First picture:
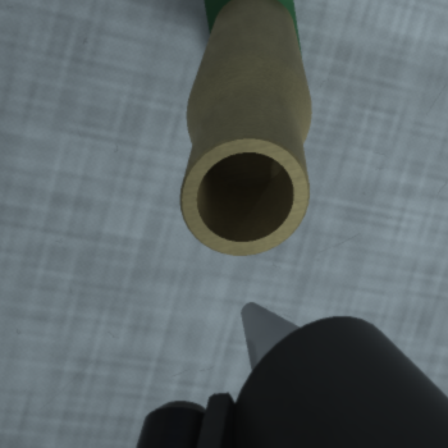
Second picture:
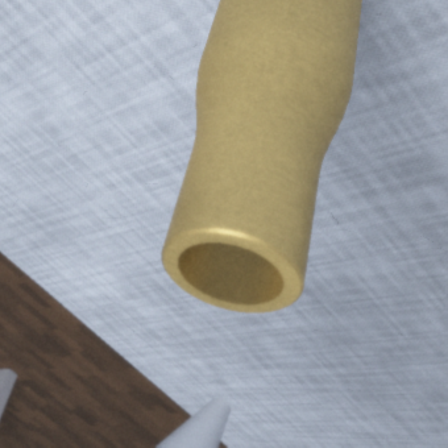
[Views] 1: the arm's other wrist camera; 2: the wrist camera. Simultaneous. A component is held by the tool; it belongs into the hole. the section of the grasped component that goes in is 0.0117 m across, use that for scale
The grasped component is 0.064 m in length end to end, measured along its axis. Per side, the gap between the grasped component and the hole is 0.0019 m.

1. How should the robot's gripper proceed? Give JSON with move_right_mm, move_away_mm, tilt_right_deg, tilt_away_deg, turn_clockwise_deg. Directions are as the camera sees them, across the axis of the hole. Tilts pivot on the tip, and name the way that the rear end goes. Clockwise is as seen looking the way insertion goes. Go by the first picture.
{"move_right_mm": -1.1, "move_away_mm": -5.8, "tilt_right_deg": -19, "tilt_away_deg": 5, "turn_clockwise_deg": 0}

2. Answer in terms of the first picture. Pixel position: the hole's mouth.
(246, 197)

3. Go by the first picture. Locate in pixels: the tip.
(249, 310)

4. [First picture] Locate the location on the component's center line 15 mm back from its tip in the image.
(291, 370)

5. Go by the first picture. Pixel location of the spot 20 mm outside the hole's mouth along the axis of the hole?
(242, 262)

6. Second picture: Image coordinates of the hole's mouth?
(229, 274)

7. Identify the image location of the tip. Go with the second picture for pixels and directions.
(221, 405)

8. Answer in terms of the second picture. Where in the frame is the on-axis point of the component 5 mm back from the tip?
(201, 435)

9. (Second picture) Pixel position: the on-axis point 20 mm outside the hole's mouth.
(201, 399)

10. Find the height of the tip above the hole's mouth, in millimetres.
22

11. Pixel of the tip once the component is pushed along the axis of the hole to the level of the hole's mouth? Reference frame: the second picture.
(251, 259)

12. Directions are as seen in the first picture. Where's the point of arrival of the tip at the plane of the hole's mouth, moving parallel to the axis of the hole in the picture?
(251, 230)

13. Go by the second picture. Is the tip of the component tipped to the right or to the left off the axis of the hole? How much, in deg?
19 deg right

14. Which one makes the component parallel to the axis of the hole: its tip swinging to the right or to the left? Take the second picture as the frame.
left
